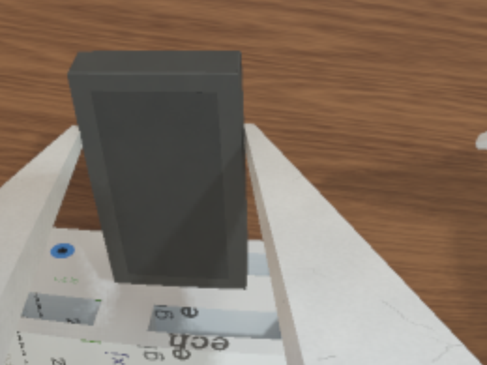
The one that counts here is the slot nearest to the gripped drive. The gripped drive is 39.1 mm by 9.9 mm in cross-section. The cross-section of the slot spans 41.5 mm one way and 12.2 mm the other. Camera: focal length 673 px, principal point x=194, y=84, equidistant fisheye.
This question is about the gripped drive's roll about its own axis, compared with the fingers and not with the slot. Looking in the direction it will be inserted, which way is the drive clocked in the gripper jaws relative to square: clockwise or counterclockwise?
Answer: Clockwise

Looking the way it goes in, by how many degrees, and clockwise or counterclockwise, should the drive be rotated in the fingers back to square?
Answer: It should be rotated 7.4° counterclockwise back to square.

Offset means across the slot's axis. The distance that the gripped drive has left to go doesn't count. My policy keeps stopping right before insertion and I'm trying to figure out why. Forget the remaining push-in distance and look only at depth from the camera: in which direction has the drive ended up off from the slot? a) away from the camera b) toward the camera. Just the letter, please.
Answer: a

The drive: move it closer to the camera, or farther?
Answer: Closer

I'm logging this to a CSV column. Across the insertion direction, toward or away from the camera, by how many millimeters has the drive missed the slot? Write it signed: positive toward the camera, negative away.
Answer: -1

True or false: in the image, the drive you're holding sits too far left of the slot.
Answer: True

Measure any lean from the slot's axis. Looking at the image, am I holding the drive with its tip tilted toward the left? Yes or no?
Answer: No

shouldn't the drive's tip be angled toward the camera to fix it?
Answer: yes

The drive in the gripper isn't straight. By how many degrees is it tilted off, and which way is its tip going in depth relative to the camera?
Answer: 9.1°, tip away from the camera
